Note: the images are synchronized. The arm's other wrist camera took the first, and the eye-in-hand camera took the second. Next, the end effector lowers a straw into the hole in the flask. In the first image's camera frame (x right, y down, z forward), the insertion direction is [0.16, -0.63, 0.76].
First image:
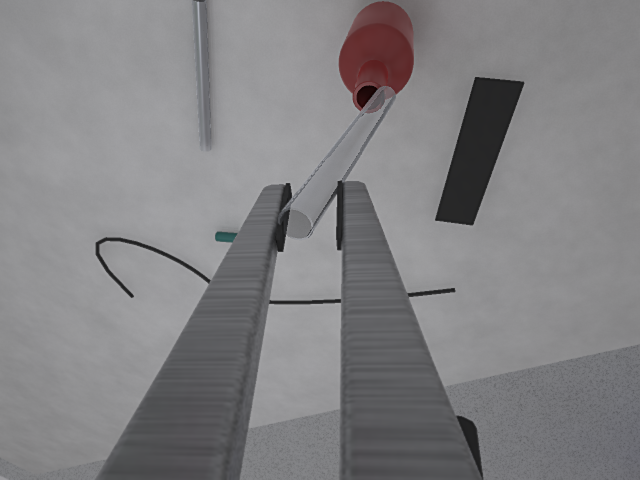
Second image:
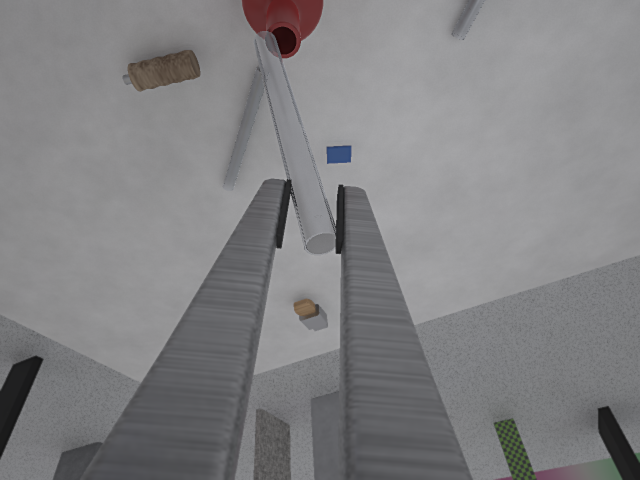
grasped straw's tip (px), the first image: [385, 96]
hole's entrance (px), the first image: [368, 97]
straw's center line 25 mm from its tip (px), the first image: [372, 115]
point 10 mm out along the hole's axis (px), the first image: [367, 106]
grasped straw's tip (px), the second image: [265, 42]
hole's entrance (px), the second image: [283, 41]
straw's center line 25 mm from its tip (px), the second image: [274, 74]
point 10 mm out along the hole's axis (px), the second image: [283, 50]
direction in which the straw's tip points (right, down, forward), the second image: [-0.22, -0.77, 0.61]
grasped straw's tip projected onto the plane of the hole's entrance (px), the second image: [265, 41]
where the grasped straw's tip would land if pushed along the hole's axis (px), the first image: [385, 96]
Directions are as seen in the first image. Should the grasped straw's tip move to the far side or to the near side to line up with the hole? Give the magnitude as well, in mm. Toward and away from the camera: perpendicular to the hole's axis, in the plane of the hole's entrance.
1.8 mm to the far side
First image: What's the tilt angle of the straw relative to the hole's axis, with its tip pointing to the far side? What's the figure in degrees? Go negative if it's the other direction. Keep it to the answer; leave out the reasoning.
3
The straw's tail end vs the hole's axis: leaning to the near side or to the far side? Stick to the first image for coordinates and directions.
near side
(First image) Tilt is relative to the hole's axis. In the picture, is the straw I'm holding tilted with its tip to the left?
No
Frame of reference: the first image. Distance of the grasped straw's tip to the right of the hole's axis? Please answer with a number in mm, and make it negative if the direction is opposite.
7.2
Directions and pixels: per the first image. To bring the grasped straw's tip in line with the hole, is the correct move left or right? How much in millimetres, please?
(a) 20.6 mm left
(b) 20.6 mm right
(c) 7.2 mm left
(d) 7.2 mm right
c
